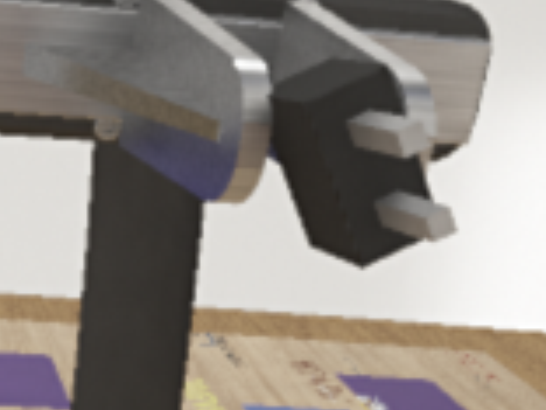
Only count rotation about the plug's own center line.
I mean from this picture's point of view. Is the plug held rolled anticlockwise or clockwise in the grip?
anticlockwise

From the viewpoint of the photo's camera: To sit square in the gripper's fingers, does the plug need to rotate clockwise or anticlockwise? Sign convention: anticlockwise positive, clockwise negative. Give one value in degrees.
-28

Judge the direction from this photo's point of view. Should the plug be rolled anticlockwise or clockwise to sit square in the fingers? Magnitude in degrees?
clockwise, 28 degrees
